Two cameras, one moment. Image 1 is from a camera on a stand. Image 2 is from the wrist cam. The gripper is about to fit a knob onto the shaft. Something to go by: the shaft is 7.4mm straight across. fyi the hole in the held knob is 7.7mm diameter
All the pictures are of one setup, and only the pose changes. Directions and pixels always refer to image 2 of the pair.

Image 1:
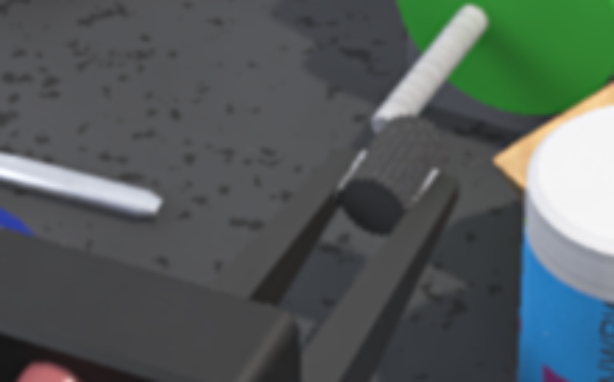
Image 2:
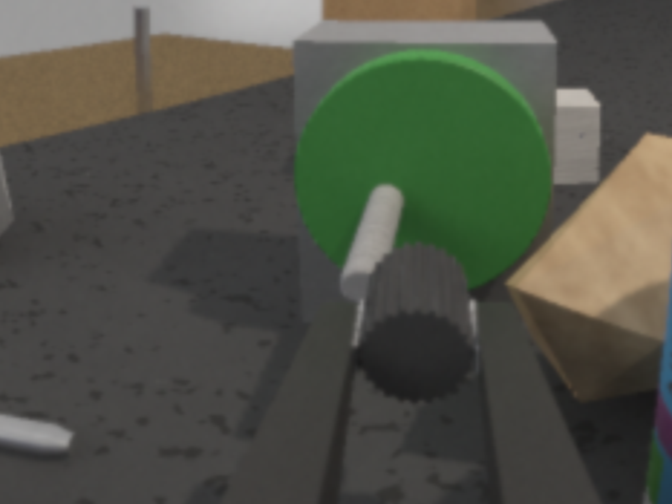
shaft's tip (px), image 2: (360, 287)
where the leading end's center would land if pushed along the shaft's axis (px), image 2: (419, 274)

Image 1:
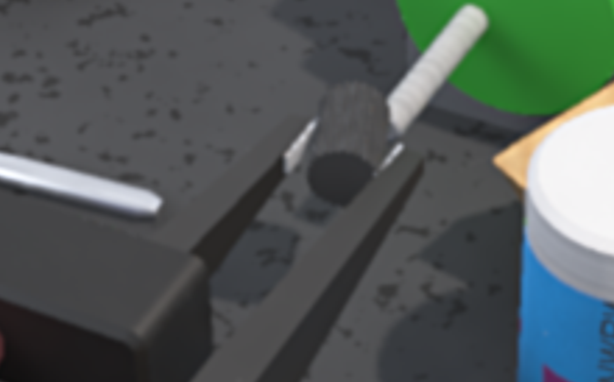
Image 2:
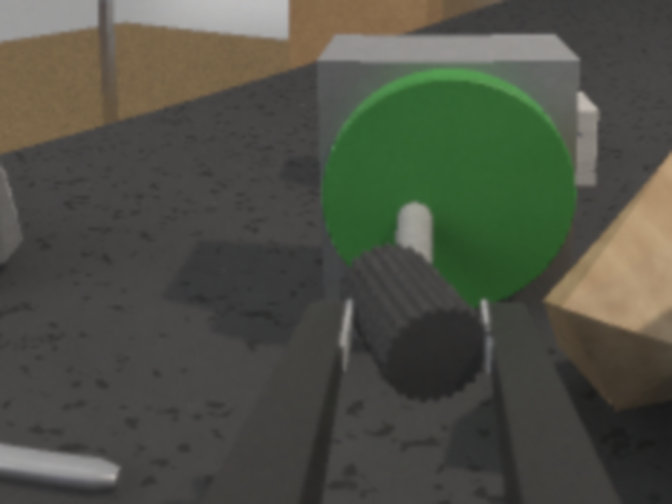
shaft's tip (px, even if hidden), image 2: (411, 312)
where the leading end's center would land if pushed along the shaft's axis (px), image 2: (388, 269)

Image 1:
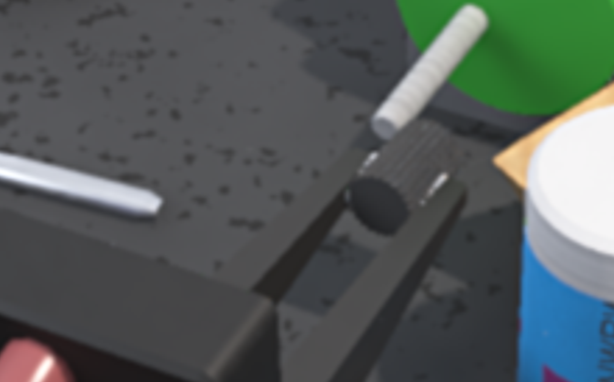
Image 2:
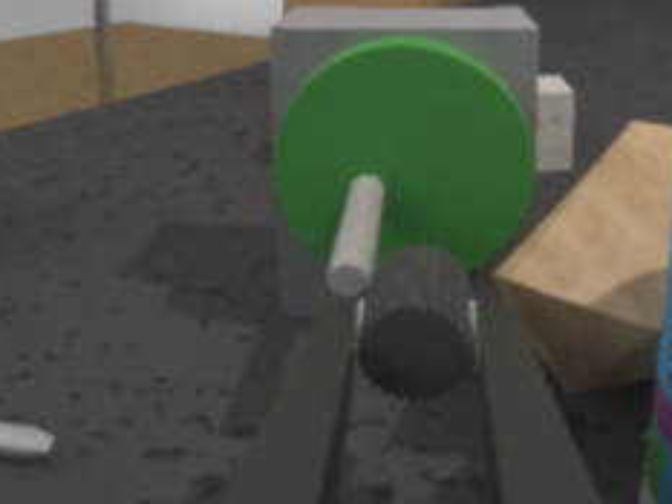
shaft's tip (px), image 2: (348, 280)
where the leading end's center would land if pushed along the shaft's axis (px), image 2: (421, 281)

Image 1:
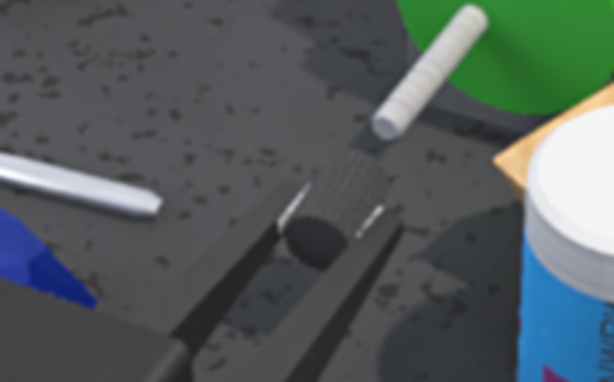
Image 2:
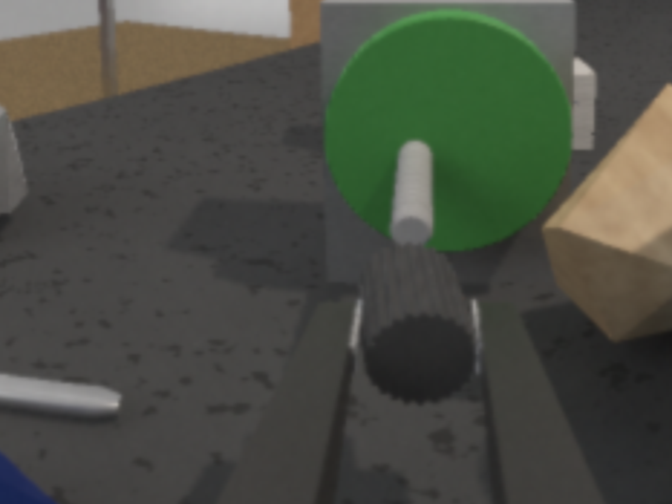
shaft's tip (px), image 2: (411, 232)
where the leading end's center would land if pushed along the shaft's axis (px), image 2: (409, 252)
